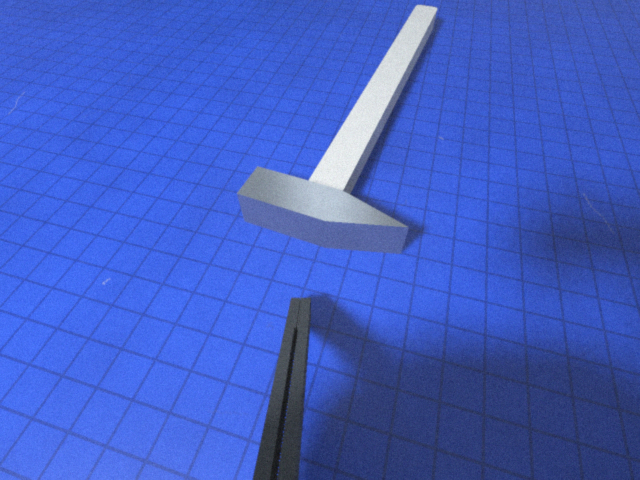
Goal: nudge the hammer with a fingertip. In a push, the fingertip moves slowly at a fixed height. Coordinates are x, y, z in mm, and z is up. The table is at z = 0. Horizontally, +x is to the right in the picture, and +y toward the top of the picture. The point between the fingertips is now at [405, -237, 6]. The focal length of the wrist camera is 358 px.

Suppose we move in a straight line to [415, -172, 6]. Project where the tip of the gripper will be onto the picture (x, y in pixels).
[324, 197]

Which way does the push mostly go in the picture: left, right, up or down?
up

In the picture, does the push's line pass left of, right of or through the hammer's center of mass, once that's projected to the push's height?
Through it

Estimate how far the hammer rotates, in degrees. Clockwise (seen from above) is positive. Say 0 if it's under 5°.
0

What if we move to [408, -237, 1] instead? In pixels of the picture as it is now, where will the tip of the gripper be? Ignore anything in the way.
[309, 312]

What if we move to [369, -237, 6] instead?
[218, 308]

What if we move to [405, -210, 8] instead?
[302, 252]

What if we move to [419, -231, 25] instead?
[336, 272]

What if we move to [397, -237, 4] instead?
[283, 309]
